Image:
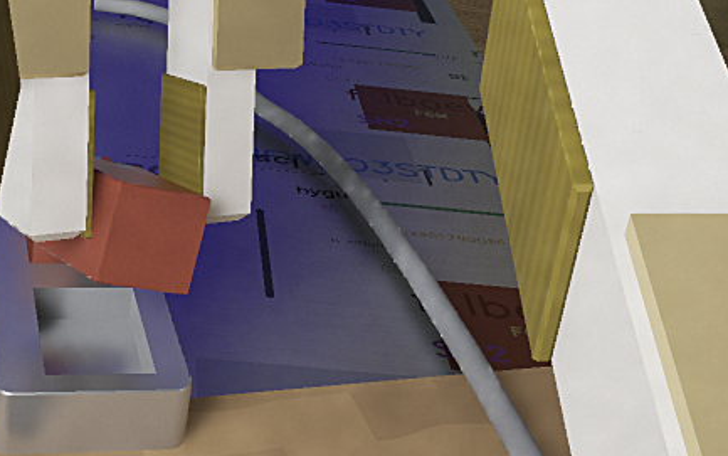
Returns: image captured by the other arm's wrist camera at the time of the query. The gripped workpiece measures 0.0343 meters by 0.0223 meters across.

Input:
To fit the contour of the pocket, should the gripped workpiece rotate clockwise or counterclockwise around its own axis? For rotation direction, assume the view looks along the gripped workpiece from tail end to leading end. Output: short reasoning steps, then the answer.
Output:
Across its leading end, its midline runs from (63, 261) to (148, 274)
Matched to the pocket, that would run from (60, 258) to (152, 277)
So it's rolled about 16° counterclockwise
Answer: Clockwise
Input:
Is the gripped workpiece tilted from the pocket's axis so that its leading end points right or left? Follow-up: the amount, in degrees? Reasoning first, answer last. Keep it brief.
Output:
Leading end at (107, 268)
20 mm back along its center line: (129, 180)
If it were straight, that would be at (115, 186)
The difference has a component of 13.3 px right
At about 4.58 px/mm, that's 13.3 / 4.58 = 2.9 mm
Its tail end leans asin(2.9 / 20) = 8° that way, so its leading end points left
Answer: Left, 8 degrees
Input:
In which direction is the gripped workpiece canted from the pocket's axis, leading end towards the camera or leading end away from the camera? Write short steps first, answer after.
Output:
If it were straight, the gripped workpiece would be seen about 61° from end-on
It's seen about 80° from end-on
Its tail end leans 80 - 61 = 19° away from the camera, so its leading end points towards the camera
Answer: Towards
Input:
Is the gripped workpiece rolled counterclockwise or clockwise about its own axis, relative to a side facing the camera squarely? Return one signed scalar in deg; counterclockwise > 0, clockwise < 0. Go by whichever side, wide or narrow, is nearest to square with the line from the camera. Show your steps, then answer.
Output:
Across its leading end, its midline runs from (63, 261) to (148, 274)
Square to the camera, that would run from (59, 256) to (154, 279)
So it's rolled about 29° counterclockwise
Answer: 29
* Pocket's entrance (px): (91, 328)
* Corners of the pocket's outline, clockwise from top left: (32, 287), (132, 287), (156, 373), (45, 375)
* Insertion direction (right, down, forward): [-0.13, 0.94, 0.31]
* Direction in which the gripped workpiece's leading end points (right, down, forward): [-0.25, 0.97, -0.03]
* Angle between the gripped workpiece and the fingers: 14 degrees
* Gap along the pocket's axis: 15.8 mm
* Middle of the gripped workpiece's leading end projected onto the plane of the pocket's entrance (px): (100, 330)
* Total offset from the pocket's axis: 2.0 mm
